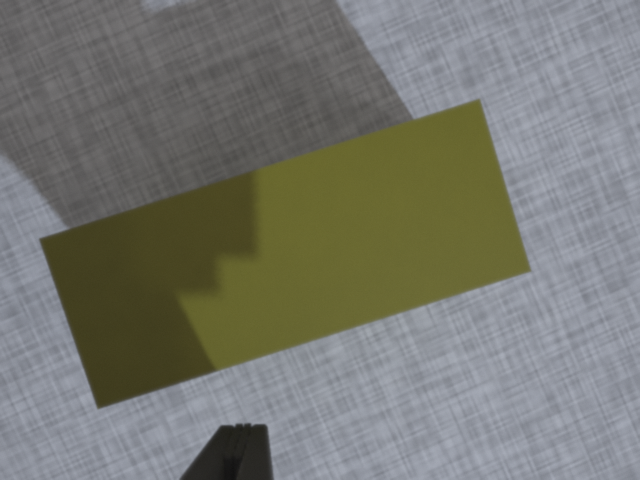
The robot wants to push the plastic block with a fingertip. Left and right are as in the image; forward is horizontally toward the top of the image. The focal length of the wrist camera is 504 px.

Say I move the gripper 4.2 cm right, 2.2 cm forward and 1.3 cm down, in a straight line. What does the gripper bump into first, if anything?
Nothing

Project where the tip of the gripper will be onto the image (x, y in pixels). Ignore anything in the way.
[414, 342]

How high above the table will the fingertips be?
2.0 cm

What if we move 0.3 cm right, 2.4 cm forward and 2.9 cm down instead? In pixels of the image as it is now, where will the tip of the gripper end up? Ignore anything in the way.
[266, 320]
